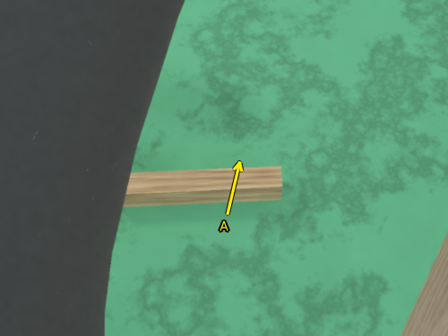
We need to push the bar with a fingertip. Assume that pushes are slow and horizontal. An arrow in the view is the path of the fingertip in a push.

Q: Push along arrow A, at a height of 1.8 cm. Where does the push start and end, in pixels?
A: From (227, 213) to (239, 162)

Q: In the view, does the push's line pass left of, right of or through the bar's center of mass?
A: Right of it

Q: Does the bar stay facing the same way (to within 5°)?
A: No.
